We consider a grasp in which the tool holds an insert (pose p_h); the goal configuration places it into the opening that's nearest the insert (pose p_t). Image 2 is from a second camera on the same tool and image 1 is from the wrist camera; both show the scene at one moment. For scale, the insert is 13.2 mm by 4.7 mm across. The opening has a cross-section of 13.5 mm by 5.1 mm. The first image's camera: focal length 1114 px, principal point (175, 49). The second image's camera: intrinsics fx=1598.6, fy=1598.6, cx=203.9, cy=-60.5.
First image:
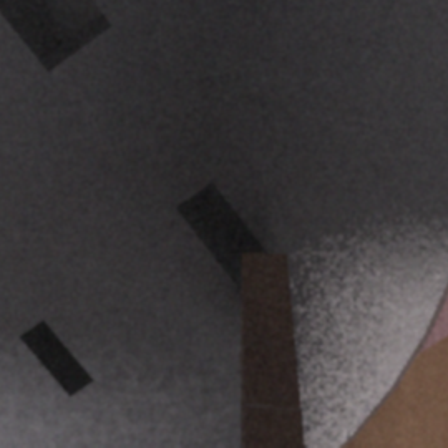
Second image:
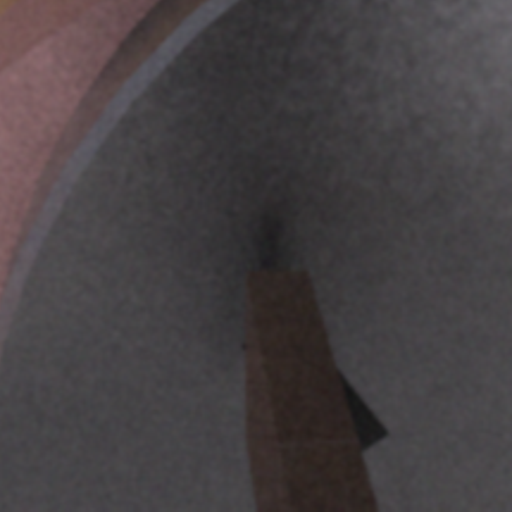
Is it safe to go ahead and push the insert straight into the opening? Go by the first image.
Not yet. Swing the insert's rear end 3 deg right and 4 deg towards the camera, pivoting on its tip. Twist it 36 deg counterclockwise, as seen from its rear end. Move the insert 2.6 mm left and 6.2 mm towards the camera. Then guide it straight in.
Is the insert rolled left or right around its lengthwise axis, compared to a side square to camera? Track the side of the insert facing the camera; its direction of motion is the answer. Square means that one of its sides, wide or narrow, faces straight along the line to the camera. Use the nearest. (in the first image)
Right
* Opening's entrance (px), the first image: (229, 241)
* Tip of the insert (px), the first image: (262, 306)
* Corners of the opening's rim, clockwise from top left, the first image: (175, 207), (212, 181), (283, 273), (246, 298)
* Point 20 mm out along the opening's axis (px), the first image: (239, 327)
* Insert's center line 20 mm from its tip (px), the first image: (268, 421)
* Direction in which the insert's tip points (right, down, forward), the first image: [0.05, -0.31, 0.95]
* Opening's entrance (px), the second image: (315, 390)
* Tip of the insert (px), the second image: (275, 351)
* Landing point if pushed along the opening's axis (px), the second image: (273, 324)
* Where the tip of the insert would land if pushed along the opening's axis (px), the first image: (260, 288)
